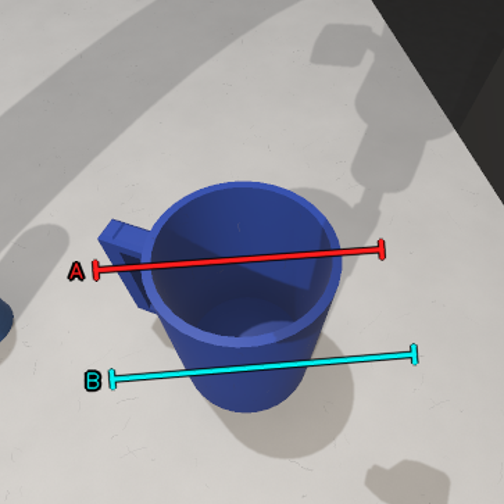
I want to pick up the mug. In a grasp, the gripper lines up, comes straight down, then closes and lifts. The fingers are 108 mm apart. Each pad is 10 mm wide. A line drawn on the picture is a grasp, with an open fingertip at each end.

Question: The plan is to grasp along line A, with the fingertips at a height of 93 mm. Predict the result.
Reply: It's held firmly, and lifts cleanly.
